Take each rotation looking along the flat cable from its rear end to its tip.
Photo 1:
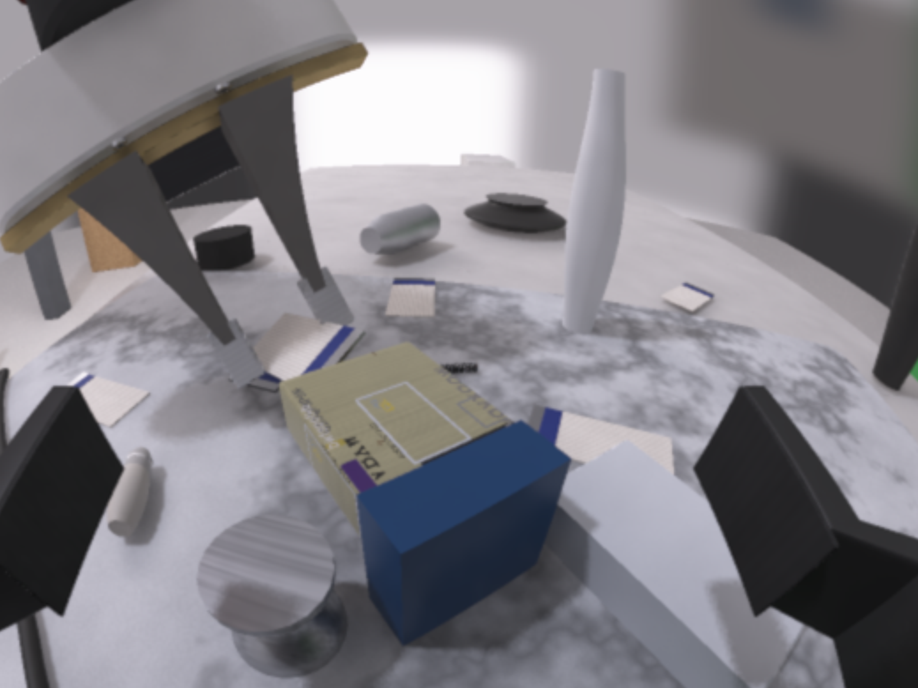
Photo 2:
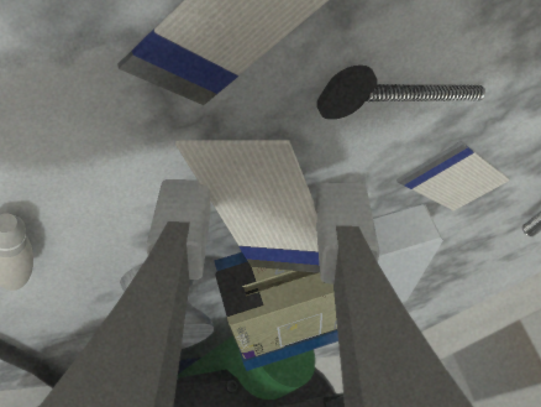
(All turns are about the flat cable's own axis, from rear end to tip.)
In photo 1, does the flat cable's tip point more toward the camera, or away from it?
toward
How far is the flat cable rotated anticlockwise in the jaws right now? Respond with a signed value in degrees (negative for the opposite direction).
-12.5
